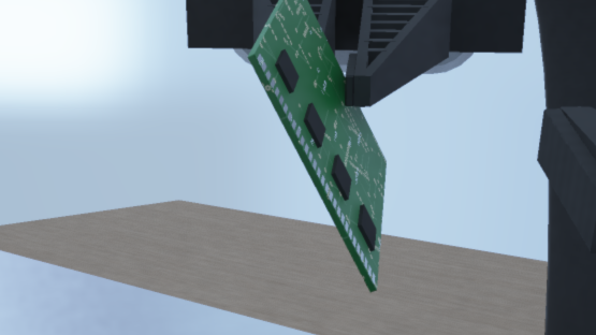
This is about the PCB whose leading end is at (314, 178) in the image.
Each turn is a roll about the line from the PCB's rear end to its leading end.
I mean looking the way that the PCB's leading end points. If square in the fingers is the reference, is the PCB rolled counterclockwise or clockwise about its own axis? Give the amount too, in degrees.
Clockwise, 26 degrees
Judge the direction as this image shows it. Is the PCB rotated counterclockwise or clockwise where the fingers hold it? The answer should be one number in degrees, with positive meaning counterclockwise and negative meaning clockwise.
26
